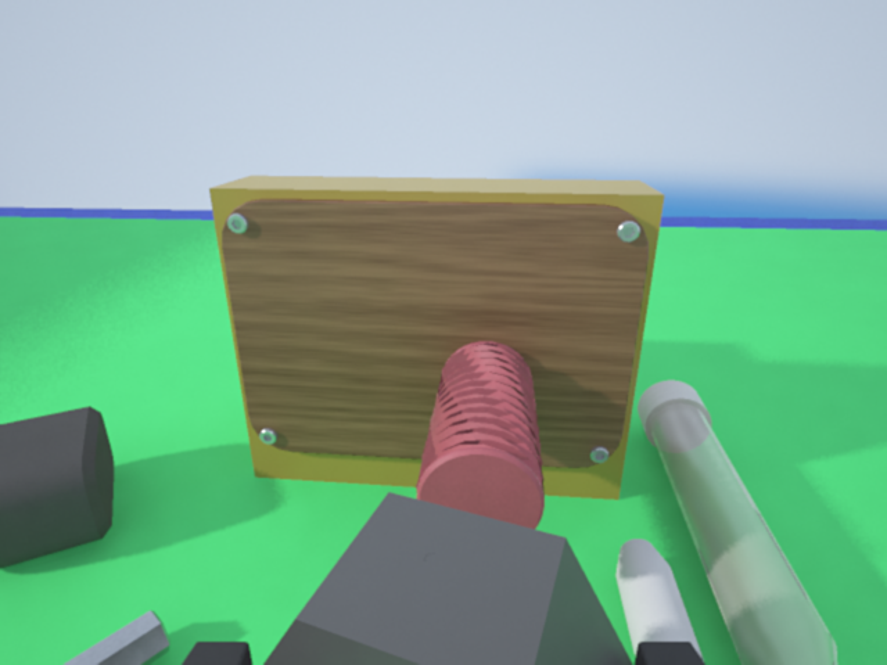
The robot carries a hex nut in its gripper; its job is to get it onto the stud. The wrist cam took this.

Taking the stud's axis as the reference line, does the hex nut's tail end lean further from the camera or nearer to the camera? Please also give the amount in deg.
0 degrees
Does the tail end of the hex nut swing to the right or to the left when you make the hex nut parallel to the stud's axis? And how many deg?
15 degrees right
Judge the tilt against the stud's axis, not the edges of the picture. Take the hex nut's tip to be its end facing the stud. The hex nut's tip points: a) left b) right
b
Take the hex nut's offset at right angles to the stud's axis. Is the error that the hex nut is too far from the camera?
No
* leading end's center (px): (469, 628)
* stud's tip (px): (479, 505)
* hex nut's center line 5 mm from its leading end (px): (457, 660)
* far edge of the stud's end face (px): (477, 551)
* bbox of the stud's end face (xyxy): [420, 454, 540, 551]
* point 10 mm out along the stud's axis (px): (477, 546)
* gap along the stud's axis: 27.1 mm
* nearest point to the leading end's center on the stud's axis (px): (472, 640)
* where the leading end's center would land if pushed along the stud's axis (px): (477, 495)
